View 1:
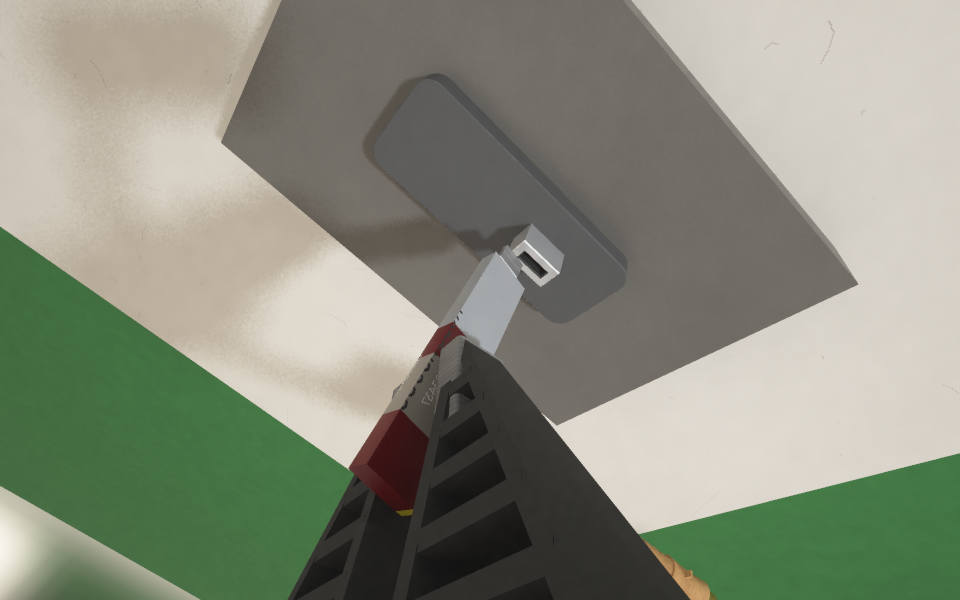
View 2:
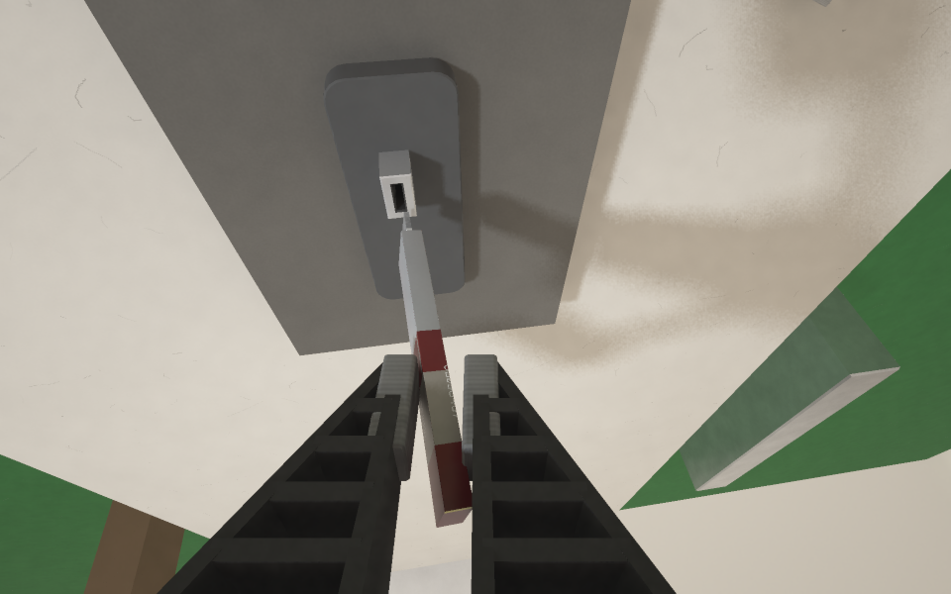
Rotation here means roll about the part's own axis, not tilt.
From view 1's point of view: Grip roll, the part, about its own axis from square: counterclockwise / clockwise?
Clockwise
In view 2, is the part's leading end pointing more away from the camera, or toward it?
Away
